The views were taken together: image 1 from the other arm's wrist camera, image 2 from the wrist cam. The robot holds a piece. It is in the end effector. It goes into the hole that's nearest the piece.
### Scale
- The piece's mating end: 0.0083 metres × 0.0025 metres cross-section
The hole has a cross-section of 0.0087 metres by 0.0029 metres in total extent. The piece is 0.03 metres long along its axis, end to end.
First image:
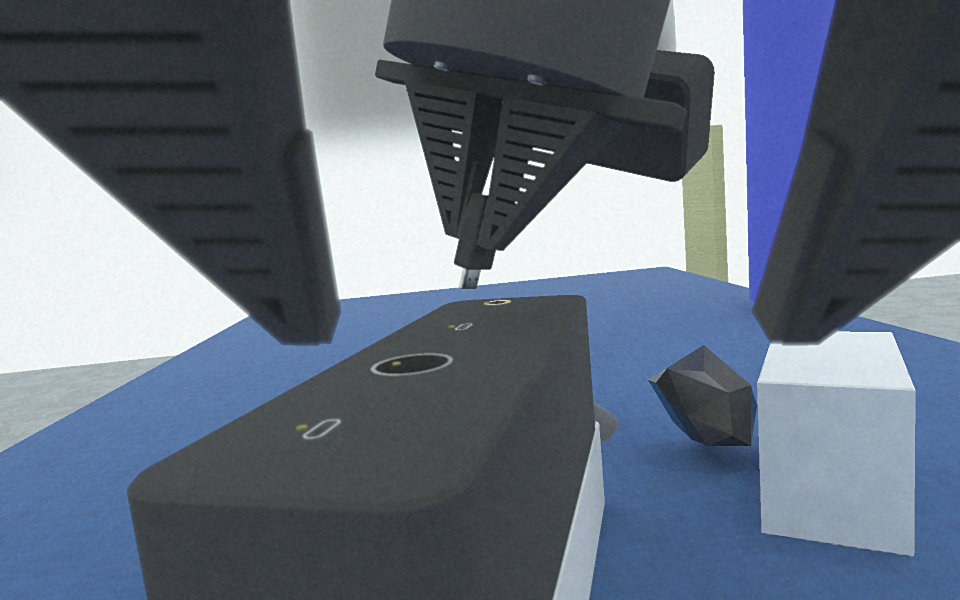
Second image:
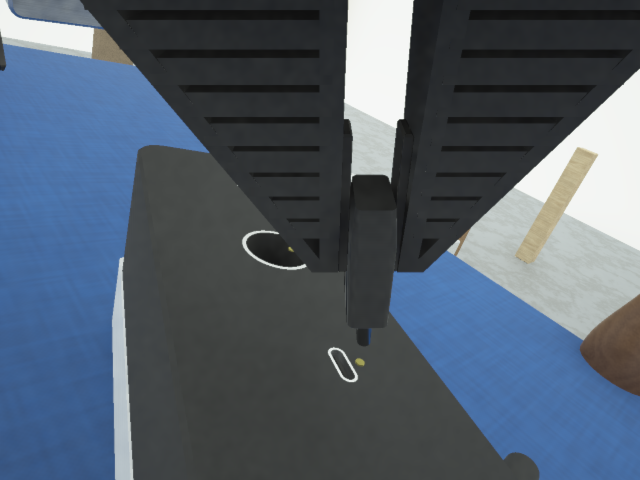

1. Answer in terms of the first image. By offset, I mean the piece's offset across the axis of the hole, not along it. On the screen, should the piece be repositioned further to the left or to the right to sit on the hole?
It should be repositioned further to the left.

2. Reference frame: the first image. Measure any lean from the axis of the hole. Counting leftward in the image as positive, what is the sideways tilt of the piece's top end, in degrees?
-18°

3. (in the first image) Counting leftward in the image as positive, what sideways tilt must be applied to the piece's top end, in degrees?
18°

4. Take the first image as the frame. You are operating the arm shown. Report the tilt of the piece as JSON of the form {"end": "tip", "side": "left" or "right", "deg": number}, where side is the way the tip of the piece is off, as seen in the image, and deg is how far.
{"end": "tip", "side": "left", "deg": 18}

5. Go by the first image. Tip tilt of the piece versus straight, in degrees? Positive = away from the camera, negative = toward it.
+5°

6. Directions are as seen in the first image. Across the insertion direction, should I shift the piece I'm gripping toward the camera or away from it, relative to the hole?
I should shift it toward the camera.
